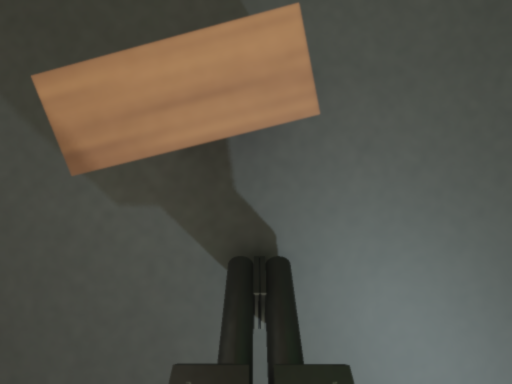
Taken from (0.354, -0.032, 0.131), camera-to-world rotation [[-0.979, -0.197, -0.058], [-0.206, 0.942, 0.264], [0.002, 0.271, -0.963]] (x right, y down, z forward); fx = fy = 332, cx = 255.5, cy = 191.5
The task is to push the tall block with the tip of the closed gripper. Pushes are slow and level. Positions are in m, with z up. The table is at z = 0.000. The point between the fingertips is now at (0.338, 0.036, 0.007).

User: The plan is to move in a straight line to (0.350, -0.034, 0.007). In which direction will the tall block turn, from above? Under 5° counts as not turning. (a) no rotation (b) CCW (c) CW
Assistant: b
